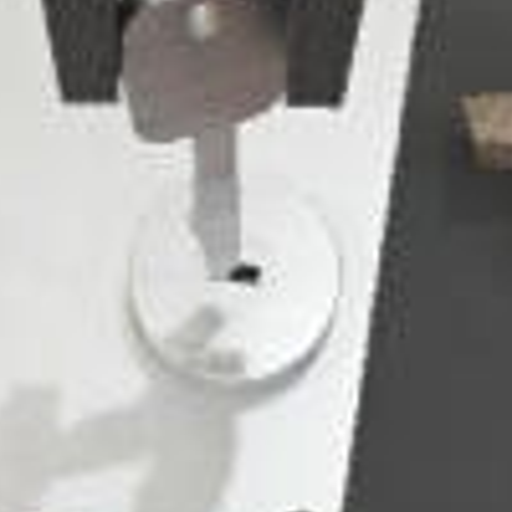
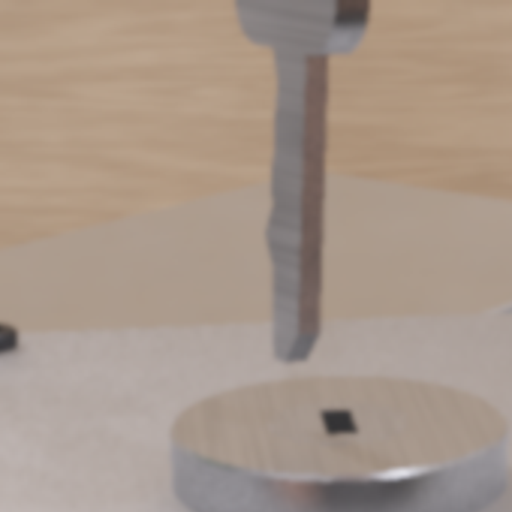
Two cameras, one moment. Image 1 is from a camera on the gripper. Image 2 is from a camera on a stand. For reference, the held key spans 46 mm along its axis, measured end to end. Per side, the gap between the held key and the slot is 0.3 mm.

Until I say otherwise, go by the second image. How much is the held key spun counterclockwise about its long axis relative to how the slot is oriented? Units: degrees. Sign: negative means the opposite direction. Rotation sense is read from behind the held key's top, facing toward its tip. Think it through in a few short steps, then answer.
Across its tip, its midline runs from (279, 360) to (301, 359)
Matched to the slot, that would run from (277, 359) to (302, 360)
So it's rolled about 23° counterclockwise
Final answer: 23
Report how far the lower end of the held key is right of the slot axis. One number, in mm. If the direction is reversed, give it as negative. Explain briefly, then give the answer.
Tip at (290, 359), slot at (338, 422)
Gap along the axis ≈ 5.5 mm
Pushed straight in, it lands at (291, 417)
Its miss has a component of 47.0 px left
Scale that way ≈ 10.86 px/mm
Offset = 47.0 / 10.86 = 4.3 mm
Final answer: -4.3
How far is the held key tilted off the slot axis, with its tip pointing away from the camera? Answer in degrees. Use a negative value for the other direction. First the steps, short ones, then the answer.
If it were straight, the held key would be seen about 74° from end-on
It's seen about 78° from end-on
Its top leans 78 - 74 = 4° farther from the camera, so its tip points closer to the camera
Final answer: -4
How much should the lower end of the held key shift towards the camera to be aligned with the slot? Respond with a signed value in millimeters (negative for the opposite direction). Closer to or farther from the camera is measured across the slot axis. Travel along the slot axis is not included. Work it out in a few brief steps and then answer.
The second image: tip at (290, 359), slot at (338, 422)
The first image: tip at (215, 274), slot at (234, 272)
Let g be the gap along the axis, d the offset away from the second image's camera, and s the offset to the right in the second image
s ≈ -4.3 mm
In the second image it looks 5.7 mm out along the axis: 0.95 g + 0.3 d = 5.7
In the first image it looks -2.5 mm across the axis (right is positive): -0.98 d + 0.18 s = -2.5
Solving: g = 5.4 mm, d = 1.8 mm
Final answer: 1.8
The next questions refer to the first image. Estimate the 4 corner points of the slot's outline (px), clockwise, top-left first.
(209, 258), (261, 266), (258, 286), (206, 278)
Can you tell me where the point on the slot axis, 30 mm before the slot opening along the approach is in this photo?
(242, 119)
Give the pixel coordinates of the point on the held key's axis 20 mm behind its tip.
(209, 165)
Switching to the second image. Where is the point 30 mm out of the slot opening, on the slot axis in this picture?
(332, 86)
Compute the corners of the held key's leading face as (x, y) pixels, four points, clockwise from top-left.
(273, 358), (295, 356), (306, 361), (284, 363)
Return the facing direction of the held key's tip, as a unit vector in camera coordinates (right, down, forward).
[-0.04, 0.93, 0.36]
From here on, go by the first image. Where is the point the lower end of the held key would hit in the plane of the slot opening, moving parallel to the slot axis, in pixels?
(215, 298)
